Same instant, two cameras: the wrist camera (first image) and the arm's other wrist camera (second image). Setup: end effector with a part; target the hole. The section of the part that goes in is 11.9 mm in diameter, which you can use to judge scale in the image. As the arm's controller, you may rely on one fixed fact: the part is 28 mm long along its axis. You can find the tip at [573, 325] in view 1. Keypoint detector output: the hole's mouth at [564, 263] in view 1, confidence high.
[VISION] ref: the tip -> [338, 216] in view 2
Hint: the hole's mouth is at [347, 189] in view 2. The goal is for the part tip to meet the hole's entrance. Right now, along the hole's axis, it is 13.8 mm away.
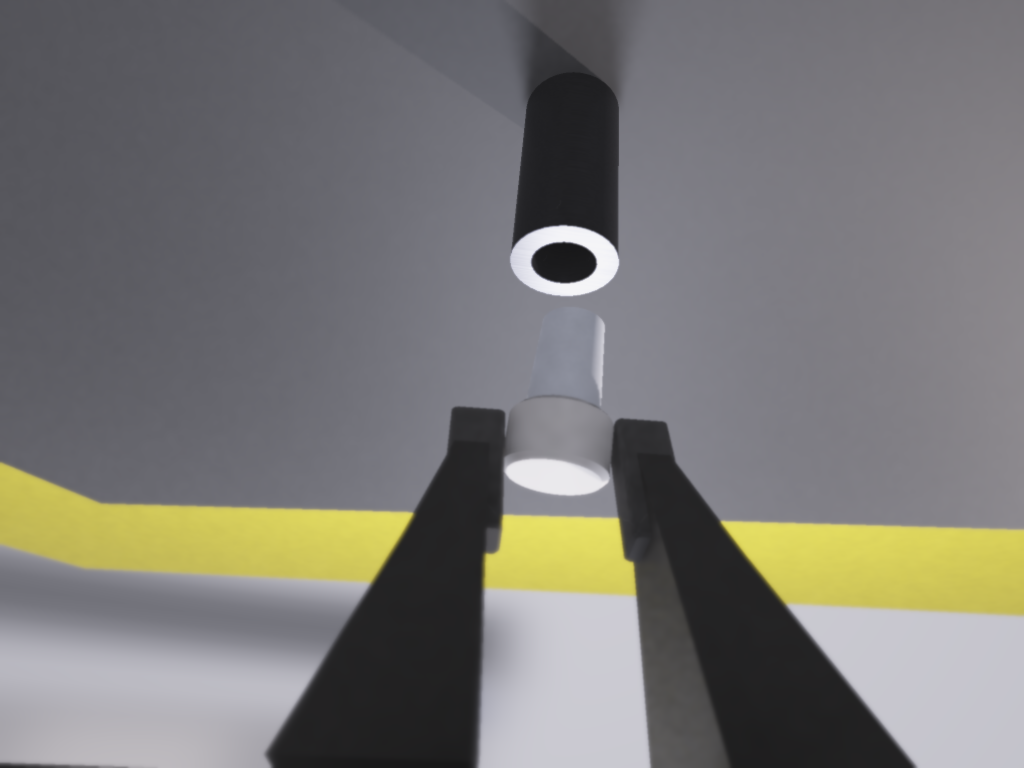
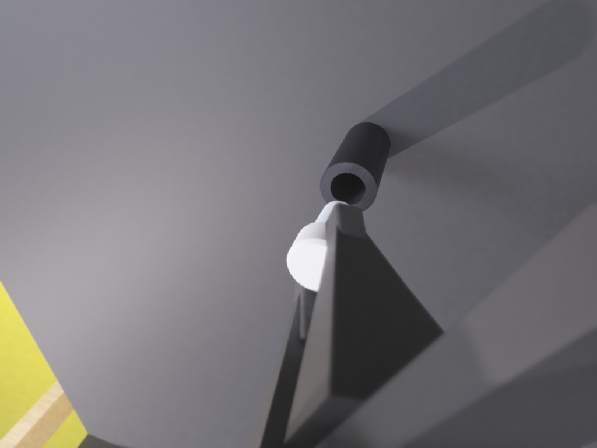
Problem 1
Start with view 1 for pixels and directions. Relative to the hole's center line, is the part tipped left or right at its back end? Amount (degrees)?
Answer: Left, 4.0 degrees

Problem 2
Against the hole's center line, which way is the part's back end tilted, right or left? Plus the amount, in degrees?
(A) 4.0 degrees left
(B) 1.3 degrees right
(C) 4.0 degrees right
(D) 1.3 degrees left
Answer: A

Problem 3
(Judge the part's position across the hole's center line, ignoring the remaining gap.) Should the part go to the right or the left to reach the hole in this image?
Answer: The left

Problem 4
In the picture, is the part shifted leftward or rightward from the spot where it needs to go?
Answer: It's shifted rightward.

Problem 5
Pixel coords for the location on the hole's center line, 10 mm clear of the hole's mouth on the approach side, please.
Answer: [561, 308]

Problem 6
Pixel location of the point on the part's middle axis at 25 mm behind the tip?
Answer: [556, 459]

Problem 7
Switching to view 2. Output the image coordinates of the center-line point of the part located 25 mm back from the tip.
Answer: [320, 261]

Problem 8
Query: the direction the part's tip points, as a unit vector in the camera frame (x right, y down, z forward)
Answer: [0.28, -0.49, 0.82]

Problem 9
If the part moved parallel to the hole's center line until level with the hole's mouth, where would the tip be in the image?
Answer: [347, 195]

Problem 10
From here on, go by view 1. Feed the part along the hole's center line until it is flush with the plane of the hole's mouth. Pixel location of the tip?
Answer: [576, 261]
